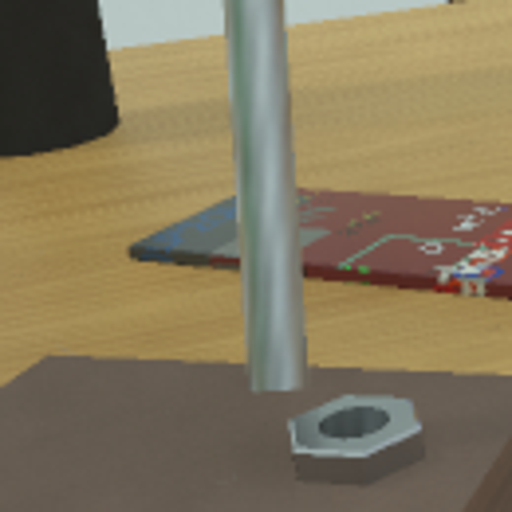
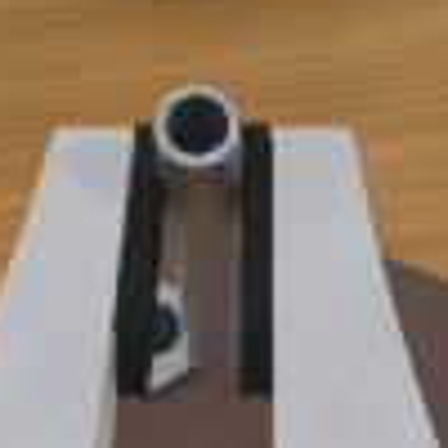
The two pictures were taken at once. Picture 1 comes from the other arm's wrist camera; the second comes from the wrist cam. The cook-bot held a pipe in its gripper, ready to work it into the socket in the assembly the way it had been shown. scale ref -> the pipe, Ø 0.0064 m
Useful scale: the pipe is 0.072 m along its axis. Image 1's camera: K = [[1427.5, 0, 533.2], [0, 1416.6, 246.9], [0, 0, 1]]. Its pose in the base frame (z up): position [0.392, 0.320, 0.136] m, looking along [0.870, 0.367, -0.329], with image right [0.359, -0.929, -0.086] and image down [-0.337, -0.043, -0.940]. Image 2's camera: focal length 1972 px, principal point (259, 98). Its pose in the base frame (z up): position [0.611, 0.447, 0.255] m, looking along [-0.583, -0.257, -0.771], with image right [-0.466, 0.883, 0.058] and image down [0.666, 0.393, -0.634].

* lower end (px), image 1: (278, 388)
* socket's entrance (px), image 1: (353, 422)
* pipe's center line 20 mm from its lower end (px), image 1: (266, 200)
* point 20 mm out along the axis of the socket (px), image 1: (328, 242)
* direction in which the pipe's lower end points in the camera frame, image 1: [0.07, 1.00, -0.01]
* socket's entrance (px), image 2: (147, 328)
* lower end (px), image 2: (217, 347)
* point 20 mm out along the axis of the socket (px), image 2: (150, 220)
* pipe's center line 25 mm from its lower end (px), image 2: (211, 287)
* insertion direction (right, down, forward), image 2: [-0.06, 0.63, 0.77]
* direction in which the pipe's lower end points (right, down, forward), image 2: [0.00, 0.34, 0.94]
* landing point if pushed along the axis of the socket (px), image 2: (215, 362)
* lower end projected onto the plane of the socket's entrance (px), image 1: (283, 414)
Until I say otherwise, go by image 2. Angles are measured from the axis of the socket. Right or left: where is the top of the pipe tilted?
left
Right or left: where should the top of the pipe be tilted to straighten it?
right
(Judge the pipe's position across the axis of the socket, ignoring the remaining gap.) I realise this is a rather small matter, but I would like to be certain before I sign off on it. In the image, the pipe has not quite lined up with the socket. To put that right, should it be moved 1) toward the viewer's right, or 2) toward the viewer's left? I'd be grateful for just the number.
2
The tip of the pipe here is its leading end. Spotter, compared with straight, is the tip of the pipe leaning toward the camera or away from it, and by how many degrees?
Away from the camera, 19°
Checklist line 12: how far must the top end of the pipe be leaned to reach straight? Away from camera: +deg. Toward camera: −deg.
19°
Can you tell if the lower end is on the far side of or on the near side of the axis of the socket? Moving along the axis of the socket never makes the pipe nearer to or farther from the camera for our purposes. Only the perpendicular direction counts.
near side
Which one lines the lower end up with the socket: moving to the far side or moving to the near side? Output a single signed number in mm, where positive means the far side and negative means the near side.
4
